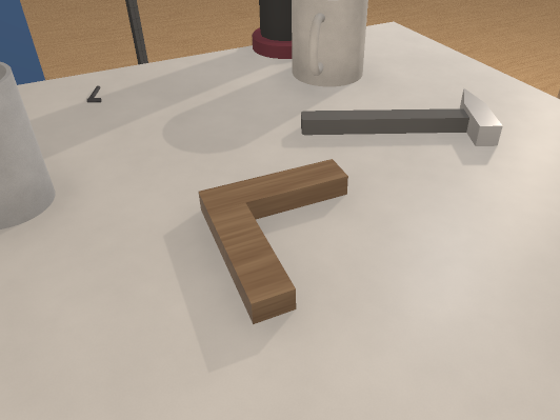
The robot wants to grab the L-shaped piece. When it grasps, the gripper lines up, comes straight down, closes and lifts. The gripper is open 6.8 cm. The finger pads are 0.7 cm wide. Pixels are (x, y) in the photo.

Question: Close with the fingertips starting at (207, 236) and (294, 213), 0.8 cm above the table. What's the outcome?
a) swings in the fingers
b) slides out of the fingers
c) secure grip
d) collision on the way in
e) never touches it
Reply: c
